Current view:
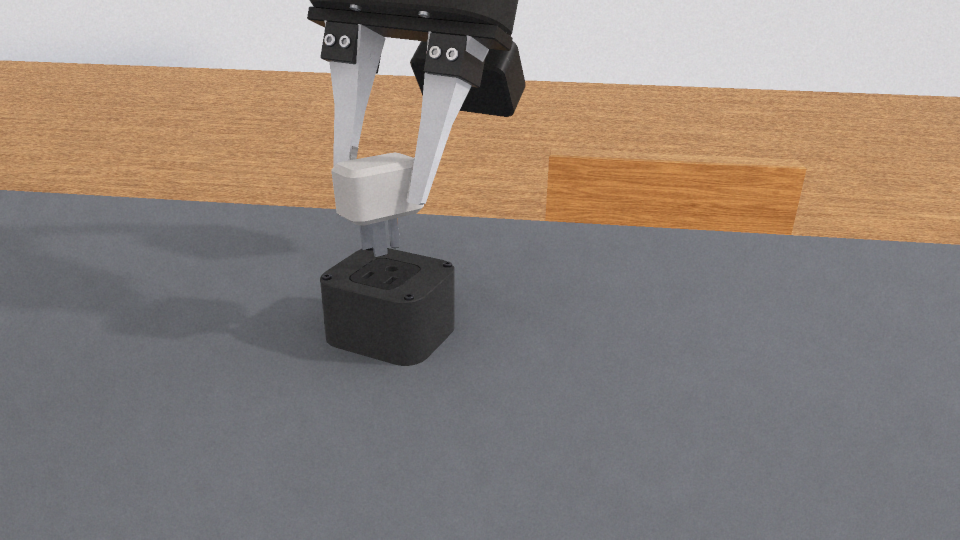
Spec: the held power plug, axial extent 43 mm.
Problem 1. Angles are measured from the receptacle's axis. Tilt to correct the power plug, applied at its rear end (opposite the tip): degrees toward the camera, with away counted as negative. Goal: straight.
4°
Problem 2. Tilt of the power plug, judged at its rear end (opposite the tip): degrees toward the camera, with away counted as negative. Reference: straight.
-4°
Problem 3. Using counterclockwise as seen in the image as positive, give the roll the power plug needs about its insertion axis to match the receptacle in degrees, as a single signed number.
30
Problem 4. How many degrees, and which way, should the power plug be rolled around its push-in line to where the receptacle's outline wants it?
30° counterclockwise.
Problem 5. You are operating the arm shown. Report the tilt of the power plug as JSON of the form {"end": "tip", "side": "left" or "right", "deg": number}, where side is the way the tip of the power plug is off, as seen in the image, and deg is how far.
{"end": "tip", "side": "right", "deg": 3}
